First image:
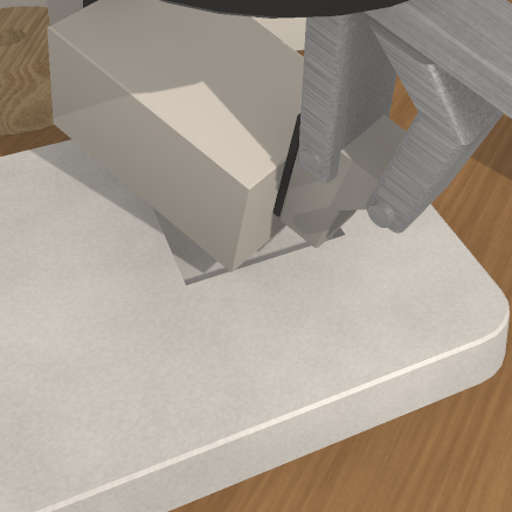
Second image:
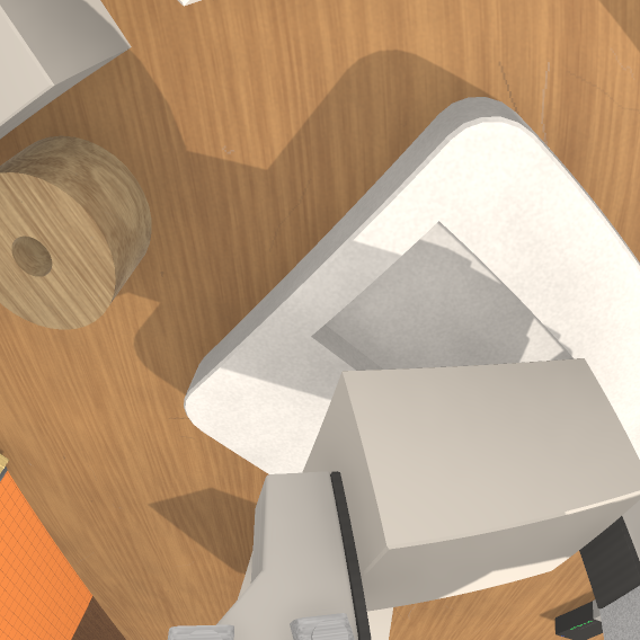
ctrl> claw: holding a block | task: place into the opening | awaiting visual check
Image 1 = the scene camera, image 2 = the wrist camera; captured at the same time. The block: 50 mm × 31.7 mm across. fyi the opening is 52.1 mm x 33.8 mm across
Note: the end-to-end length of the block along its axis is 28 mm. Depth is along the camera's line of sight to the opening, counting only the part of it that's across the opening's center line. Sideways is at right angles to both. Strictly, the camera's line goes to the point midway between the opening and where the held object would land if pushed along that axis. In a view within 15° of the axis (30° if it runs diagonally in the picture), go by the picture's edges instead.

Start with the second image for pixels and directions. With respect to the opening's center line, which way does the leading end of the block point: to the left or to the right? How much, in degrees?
Left, 16 degrees
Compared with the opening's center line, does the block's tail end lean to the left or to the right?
Right
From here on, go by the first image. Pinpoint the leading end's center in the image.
(196,155)
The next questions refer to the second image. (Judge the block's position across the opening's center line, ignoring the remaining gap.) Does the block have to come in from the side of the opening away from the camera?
Yes
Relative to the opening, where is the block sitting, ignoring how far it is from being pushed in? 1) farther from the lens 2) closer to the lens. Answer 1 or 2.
1
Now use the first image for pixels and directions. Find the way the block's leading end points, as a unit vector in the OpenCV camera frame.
[-0.26, 0.61, 0.75]
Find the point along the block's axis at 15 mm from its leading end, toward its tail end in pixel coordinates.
(202,109)
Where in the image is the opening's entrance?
(228,187)
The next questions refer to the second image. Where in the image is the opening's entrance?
(464,363)
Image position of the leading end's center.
(445,421)
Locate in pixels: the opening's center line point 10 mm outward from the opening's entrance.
(468,401)
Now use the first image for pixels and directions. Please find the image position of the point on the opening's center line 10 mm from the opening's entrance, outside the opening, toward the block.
(223,150)
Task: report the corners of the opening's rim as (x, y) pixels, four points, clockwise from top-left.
(125,145), (262,110), (345,234), (185,285)
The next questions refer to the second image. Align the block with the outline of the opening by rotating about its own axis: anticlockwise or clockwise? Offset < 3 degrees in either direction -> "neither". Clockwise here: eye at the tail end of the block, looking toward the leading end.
Clockwise
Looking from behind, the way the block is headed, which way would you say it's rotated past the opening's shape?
Counterclockwise.
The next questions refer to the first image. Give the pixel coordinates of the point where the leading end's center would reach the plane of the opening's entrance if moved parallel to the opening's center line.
(203,195)
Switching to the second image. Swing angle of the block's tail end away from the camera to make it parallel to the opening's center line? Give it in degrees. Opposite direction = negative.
-12
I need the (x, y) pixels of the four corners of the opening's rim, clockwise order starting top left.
(310,336), (439,220), (597,386), (474,461)
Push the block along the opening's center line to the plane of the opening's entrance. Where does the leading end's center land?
(443,380)
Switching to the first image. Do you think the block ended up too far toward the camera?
Yes
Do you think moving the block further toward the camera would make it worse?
Yes
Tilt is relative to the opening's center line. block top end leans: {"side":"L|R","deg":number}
{"side":"R","deg":10}
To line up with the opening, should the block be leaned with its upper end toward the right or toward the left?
Its upper end should be leaned toward the left.
